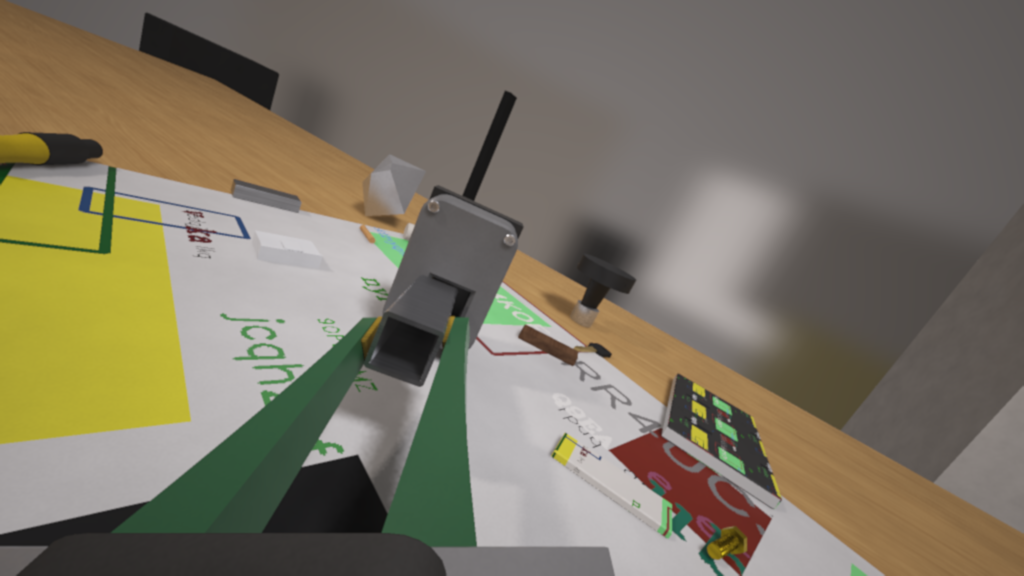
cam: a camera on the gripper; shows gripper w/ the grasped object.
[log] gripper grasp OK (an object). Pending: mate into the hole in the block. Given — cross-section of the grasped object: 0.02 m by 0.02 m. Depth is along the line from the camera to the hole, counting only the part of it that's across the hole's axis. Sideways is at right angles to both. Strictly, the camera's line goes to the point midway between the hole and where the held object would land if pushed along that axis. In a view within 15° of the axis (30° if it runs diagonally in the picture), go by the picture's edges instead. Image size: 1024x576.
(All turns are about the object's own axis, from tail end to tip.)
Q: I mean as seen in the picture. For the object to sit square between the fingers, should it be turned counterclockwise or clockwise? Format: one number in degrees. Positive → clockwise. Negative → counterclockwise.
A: -24
